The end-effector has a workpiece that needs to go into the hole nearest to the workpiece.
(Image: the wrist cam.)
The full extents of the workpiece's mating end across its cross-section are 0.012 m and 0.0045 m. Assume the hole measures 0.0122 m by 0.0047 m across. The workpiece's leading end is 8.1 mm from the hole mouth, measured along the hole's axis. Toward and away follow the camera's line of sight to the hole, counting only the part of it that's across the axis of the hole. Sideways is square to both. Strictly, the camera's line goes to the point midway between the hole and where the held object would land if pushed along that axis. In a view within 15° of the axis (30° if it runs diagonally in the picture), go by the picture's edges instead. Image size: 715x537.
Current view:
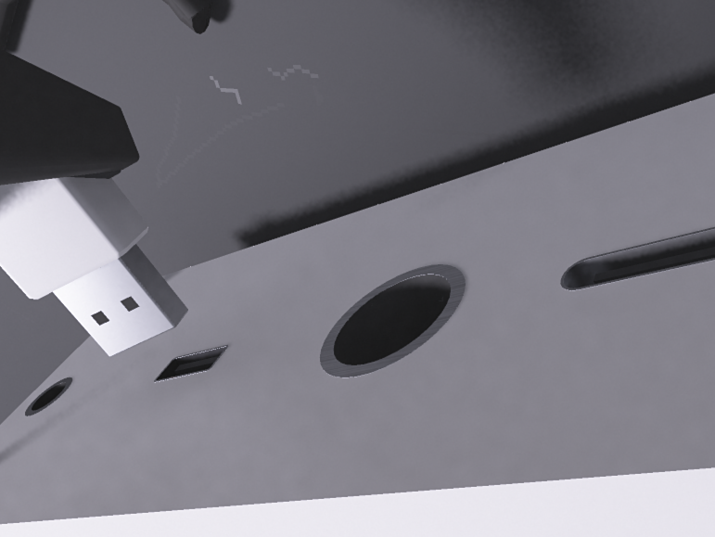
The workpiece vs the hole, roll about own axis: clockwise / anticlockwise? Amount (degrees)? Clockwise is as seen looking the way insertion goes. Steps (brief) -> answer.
Across its tip, its midline runs from (117, 348) to (183, 318)
Matched to the hole, that would run from (124, 341) to (177, 325)
So it's rolled about 16° anticlockwise
So: anticlockwise, 16°
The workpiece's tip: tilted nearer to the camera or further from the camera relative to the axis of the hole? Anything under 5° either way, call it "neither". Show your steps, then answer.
If it were straight, the workpiece would be seen about 74° from end-on
It's seen about 76° from end-on
Its tail end leans 76 - 74 = 2° further from the camera, so its tip points nearer to the camera
So: neither
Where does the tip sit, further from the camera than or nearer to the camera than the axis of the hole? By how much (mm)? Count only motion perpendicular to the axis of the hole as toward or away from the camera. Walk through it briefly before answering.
Tip at (150, 334), hole at (190, 363)
Gap along the axis ≈ 8.1 mm
Pushed straight in, it lands at (186, 375)
Its miss has a component of 6.4 px nearer to the camera
Scale that way ≈ 2.38 px/mm
Offset = 6.4 / 2.38 = 2.7 mm
So: nearer, 2.7 mm
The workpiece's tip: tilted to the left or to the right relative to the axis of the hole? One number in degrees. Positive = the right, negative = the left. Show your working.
Tip at (150, 334)
20 mm back along its center line: (50, 215)
If it were straight, that would be at (47, 218)
The difference has a component of 4.1 px to the right
At about 8.47 px/mm, that's 4.1 / 8.47 = 0.5 mm
Its tail end leans asin(0.5 / 20) = 1° that way, so its tip points to the left
So: -1
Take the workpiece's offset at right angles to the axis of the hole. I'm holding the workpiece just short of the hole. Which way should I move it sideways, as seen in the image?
Right.
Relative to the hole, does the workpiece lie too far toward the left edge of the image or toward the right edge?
It lies too far toward the left edge.
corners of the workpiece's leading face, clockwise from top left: (125, 339), (190, 309), (176, 327), (109, 358)
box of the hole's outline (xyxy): [154, 346, 227, 381]
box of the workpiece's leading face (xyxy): [109, 309, 190, 358]
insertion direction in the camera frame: [0.46, 0.77, 0.43]
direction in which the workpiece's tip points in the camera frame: [0.47, 0.79, 0.39]
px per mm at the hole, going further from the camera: 2.3
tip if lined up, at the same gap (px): (155, 323)
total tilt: 3°
